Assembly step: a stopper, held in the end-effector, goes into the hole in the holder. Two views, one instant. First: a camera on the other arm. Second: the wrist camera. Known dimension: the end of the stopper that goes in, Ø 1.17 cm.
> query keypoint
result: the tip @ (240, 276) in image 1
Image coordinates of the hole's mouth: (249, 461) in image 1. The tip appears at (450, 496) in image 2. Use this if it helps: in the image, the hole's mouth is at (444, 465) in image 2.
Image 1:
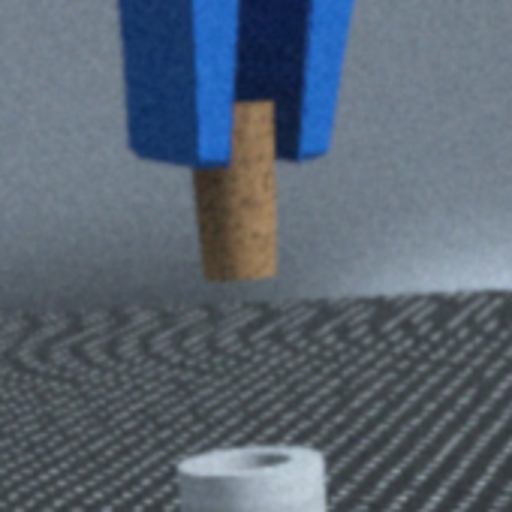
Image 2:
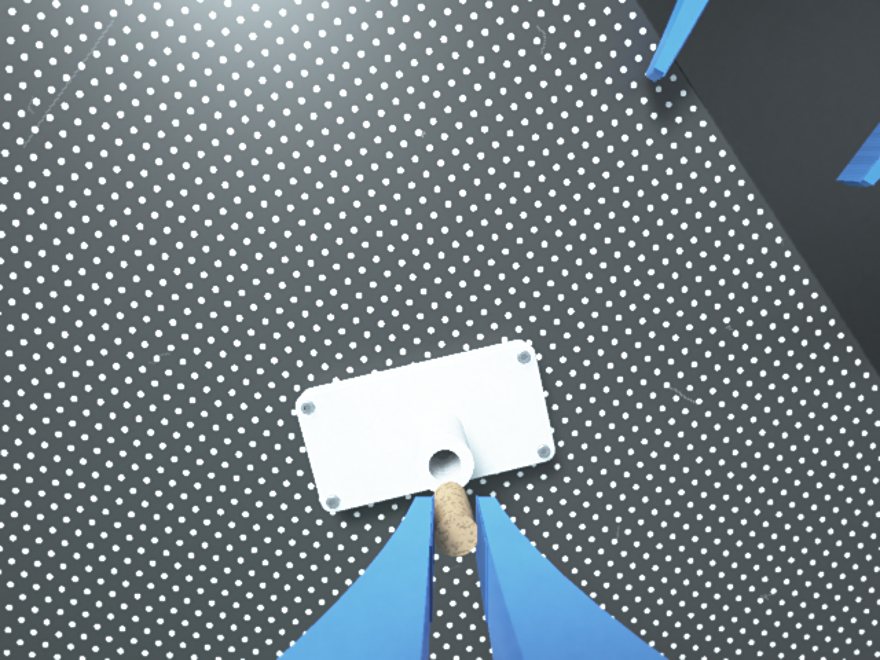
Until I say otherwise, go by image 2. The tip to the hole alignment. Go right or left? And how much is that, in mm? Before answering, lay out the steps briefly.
Tip at (450, 496), hole at (444, 465)
Gap along the axis ≈ 27.7 mm
Pushed straight in, it lands at (444, 464)
Its miss has a component of 0.2 px right
Scale that way ≈ 2.68 px/mm
Offset = 0.2 / 2.68 = 0.1 mm
So: 0.1 mm left
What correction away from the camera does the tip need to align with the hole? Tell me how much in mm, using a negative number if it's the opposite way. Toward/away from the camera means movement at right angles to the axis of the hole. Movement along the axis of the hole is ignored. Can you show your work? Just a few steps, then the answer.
Image 2: tip at (450, 496), hole at (444, 465)
Image 1: tip at (240, 276), hole at (249, 461)
Let g be the gap along the axis, d the offset away from image 2's camera, and s the offset to the right in image 2
s ≈ 0.1 mm
In image 2 it looks 9.9 mm out along the axis: 0.37 g + 0.93 d = 9.9
In image 1 it looks 27.2 mm out along the axis: 0.98 g + 0.13 d - 0.14 s = 27.2
Solving: g = 27.8 mm, d = -0.4 mm
So: 0.4
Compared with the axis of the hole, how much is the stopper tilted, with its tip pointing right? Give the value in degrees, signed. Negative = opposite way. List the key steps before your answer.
Tip at (450, 496)
20 mm back along its center line: (455, 527)
If it were straight, that would be at (454, 527)
The difference has a component of 0.4 px right
At about 3.51 px/mm, that's 0.4 / 3.51 = 0.1 mm
Its rear end leans asin(0.1 / 20) = 0° that way
So: 0
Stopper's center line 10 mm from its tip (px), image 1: (235, 207)
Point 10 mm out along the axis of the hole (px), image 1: (245, 395)
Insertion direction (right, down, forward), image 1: [0.10, 0.96, 0.26]
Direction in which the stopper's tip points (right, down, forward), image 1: [0.11, 0.96, 0.27]
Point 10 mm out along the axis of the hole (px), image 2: (446, 476)
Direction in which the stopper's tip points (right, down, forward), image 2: [-0.06, -0.11, 0.99]
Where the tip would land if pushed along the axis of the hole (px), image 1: (251, 461)
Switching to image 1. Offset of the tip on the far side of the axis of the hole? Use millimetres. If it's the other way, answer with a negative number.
-0.3
